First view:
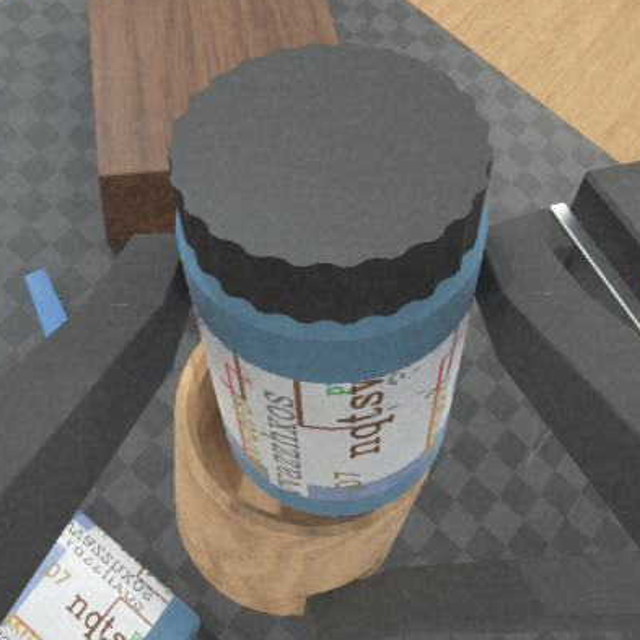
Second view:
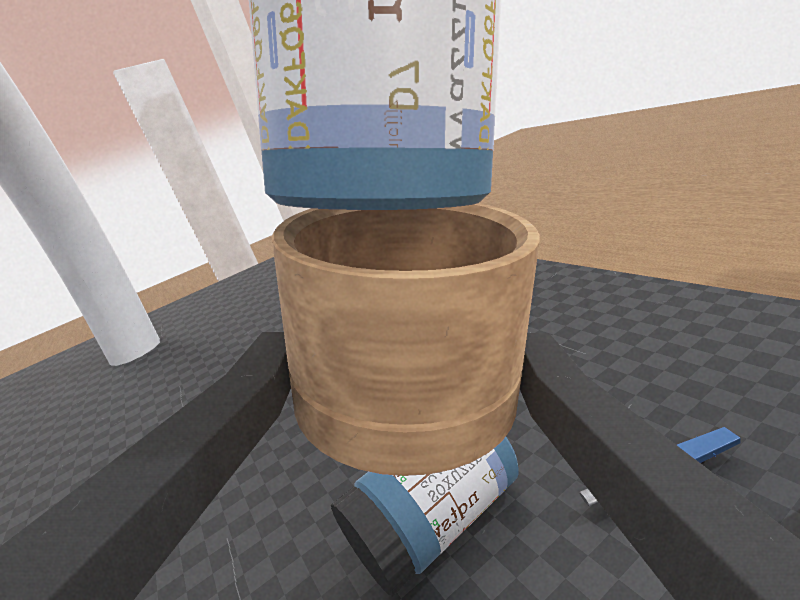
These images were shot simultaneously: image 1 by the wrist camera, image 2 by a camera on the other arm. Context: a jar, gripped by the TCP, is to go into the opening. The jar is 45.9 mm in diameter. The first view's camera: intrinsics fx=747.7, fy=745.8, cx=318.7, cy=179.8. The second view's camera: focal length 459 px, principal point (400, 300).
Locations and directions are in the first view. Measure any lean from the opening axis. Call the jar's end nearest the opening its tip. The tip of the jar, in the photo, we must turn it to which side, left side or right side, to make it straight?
left

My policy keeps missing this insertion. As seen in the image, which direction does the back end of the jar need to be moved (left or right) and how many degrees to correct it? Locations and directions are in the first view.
Right, 8 degrees

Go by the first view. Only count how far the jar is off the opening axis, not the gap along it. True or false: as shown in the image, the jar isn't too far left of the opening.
True

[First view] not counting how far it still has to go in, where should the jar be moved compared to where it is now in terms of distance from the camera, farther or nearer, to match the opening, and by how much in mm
farther, 3.1 mm

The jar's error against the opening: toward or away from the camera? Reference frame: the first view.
Toward

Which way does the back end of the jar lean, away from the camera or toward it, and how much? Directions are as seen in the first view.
Toward the camera, 5 degrees.

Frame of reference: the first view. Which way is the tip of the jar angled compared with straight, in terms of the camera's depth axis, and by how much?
Away from the camera, 5°
